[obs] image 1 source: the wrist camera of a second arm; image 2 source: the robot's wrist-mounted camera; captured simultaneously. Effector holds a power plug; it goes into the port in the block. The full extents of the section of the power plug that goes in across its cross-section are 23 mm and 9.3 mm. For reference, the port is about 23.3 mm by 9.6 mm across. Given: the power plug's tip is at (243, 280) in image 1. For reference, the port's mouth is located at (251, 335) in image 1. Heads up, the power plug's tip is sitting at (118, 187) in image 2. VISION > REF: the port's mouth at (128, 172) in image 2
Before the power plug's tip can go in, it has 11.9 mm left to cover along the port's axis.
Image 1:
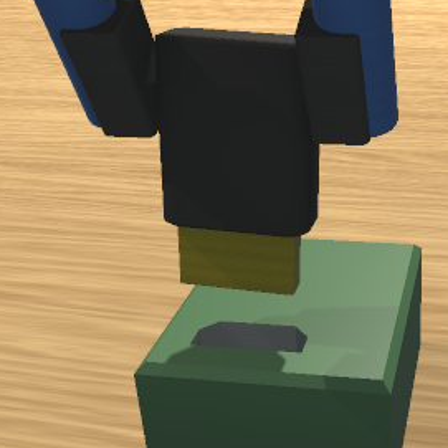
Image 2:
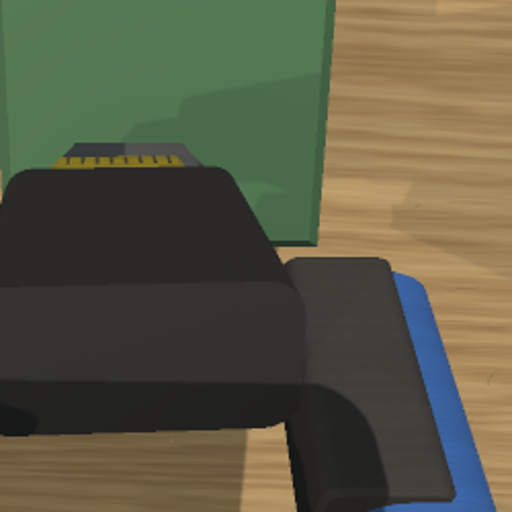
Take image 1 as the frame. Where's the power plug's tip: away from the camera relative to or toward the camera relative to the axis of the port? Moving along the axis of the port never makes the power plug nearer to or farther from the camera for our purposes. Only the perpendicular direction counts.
away
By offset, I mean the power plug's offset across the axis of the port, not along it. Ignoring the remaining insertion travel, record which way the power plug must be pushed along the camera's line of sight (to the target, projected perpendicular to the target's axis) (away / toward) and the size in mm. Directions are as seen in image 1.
Toward, 2 mm
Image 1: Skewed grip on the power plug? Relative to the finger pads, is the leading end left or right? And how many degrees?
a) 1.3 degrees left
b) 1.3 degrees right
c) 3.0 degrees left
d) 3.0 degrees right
c
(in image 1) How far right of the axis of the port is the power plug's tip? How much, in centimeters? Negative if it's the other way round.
-0.1
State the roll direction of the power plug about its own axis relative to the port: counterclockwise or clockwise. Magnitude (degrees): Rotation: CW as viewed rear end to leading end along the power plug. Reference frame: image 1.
0.0 degrees
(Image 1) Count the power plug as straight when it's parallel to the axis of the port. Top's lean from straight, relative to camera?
2.5° away from the camera.
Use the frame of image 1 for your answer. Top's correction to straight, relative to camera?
2.5° toward the camera.
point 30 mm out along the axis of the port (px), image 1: (239, 202)
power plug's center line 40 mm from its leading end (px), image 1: (239, 82)
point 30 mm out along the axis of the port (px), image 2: (126, 257)
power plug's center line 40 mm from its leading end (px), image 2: (131, 316)
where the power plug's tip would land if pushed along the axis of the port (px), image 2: (120, 160)
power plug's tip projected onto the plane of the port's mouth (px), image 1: (248, 330)
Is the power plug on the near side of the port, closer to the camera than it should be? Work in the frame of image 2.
Yes
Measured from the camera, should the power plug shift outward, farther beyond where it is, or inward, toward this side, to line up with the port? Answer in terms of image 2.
Outward
